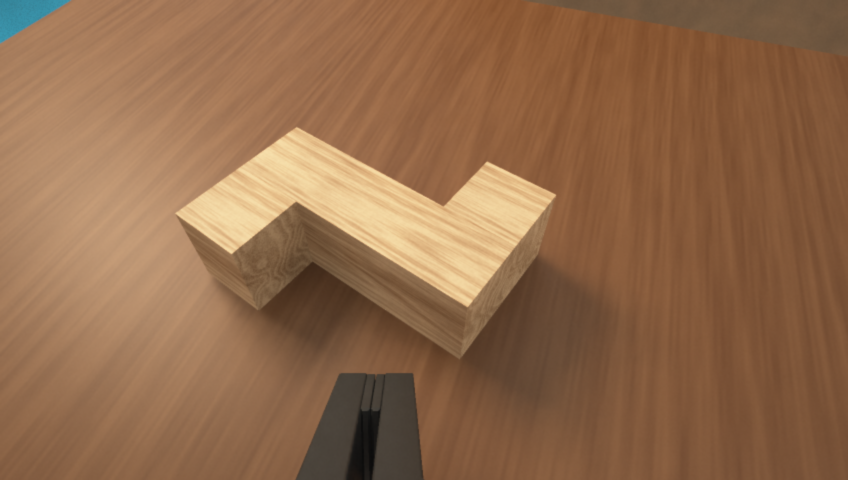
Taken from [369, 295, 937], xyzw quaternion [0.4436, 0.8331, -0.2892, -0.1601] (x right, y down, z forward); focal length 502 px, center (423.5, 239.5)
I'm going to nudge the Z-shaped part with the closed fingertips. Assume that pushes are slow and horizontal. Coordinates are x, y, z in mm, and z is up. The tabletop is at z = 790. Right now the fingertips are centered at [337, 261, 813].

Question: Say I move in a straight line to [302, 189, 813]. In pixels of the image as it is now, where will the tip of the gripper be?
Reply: [265, 203]

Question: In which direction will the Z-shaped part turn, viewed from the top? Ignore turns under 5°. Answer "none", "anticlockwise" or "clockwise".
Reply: clockwise

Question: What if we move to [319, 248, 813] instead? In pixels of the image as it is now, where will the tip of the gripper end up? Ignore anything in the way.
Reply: [376, 330]

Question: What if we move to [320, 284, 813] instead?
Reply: [488, 404]
